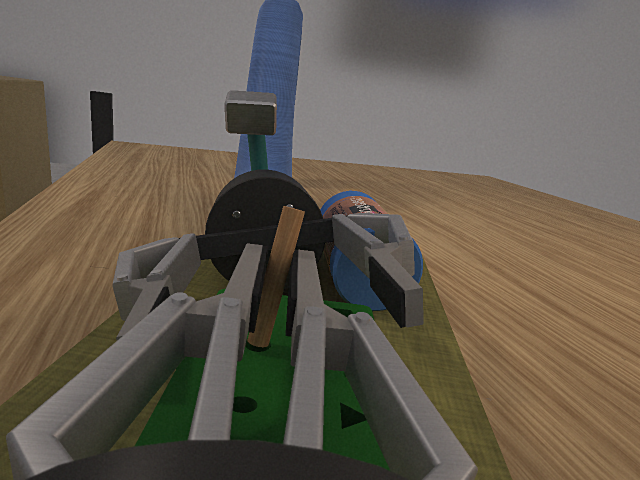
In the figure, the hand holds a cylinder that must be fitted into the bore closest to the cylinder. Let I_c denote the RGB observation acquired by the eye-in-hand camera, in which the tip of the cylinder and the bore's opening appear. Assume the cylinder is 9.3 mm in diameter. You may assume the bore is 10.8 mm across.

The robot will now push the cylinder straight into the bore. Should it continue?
No. Swing the cylinder's top 9 degrees left and 12 degrees towards the camera, pivoting on its tip. Move the cylinder 3 mm away from the camera. Then slide it straight in.
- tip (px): [258, 342]
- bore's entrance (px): [258, 343]
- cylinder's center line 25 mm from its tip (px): [272, 287]
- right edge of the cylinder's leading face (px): [268, 344]
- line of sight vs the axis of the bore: 56 degrees
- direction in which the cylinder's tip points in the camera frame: [-0.27, 0.96, 0.09]
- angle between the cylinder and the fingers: 105 degrees
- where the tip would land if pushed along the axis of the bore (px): [257, 347]
